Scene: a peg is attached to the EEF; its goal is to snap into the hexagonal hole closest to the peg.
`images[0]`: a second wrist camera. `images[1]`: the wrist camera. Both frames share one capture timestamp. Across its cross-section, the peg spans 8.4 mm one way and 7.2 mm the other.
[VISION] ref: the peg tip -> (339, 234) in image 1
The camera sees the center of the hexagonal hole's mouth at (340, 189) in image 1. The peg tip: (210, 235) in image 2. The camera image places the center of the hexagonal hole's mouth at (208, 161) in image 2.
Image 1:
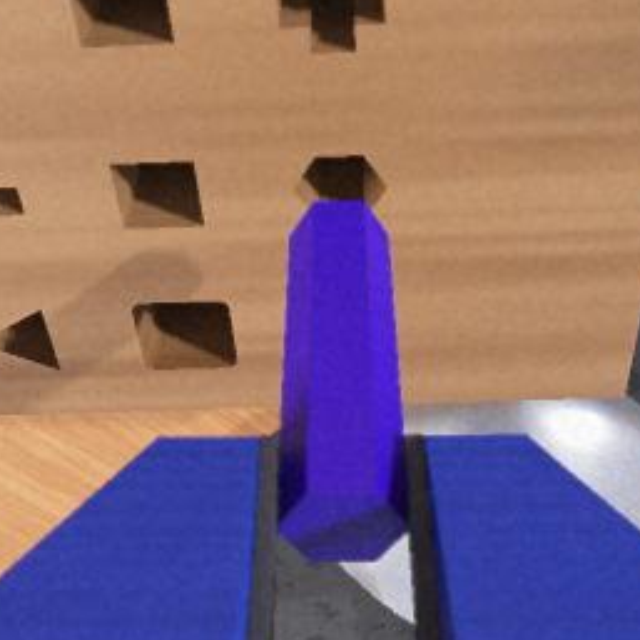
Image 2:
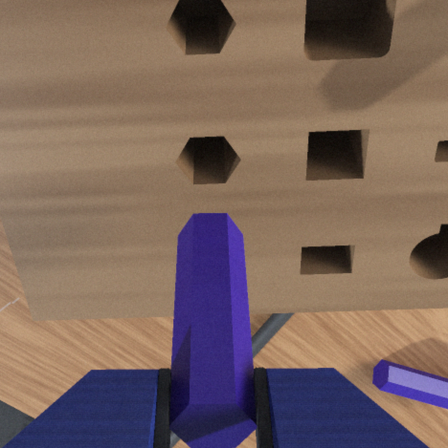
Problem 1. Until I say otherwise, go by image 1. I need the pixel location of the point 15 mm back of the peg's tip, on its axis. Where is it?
(340, 374)
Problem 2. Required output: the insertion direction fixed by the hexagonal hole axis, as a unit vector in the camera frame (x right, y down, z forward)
[0.01, -0.59, 0.81]
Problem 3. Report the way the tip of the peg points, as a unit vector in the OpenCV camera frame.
[0.01, -0.59, 0.81]
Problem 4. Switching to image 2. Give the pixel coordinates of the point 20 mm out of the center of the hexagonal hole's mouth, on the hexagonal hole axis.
(209, 260)
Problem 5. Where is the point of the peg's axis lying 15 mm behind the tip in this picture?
(211, 325)
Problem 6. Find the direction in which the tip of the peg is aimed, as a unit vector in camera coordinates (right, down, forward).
[0.01, -0.59, 0.81]
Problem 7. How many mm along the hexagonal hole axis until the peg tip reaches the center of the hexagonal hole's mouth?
11.1 mm
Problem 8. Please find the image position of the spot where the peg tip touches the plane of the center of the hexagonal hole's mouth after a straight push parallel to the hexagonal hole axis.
(209, 183)
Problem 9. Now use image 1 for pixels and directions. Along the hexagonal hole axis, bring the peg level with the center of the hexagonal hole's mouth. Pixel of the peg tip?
(338, 156)
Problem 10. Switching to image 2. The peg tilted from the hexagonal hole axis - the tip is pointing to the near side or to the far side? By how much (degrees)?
0.0°
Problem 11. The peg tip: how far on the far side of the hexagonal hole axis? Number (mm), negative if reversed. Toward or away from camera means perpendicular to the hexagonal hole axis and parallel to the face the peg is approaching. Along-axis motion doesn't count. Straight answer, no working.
3.9
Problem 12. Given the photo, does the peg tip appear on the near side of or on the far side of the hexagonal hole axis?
Far side
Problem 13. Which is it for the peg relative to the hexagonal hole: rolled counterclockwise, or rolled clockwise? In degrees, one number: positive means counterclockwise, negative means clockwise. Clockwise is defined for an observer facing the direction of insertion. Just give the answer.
-1.9
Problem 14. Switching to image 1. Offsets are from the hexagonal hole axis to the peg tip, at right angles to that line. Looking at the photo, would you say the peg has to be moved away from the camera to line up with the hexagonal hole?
Yes
